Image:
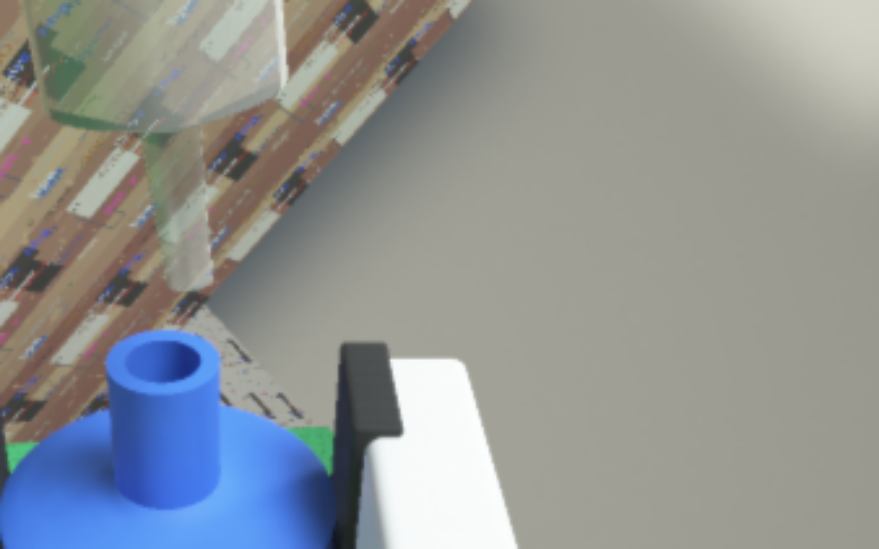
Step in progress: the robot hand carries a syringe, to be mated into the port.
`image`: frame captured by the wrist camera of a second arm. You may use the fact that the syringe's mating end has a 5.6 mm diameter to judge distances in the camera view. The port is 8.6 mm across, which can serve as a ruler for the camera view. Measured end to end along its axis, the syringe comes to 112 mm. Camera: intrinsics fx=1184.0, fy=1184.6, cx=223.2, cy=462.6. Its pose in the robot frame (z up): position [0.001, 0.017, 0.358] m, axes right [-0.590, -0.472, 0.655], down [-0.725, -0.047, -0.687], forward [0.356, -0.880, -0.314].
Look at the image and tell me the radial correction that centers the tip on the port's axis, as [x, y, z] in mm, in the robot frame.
[10.0, -5.4, -0.3]
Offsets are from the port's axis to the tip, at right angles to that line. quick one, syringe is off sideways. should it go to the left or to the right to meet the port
to the left
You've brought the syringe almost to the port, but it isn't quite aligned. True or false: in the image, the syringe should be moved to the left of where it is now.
True
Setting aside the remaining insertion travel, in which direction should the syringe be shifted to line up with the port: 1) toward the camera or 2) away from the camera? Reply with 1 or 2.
2
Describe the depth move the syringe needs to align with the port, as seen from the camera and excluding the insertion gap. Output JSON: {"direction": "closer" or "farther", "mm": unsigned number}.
{"direction": "farther", "mm": 11}
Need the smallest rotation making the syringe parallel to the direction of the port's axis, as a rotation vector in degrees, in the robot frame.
[2, -6, 4]
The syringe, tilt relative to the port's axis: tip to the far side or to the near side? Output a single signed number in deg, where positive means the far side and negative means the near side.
-4.9
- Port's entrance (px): (163, 361)
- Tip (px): (189, 280)
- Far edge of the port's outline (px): (162, 340)
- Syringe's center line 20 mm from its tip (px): (162, 72)
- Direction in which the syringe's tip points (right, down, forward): [0.10, 0.82, 0.56]
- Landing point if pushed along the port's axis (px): (192, 418)
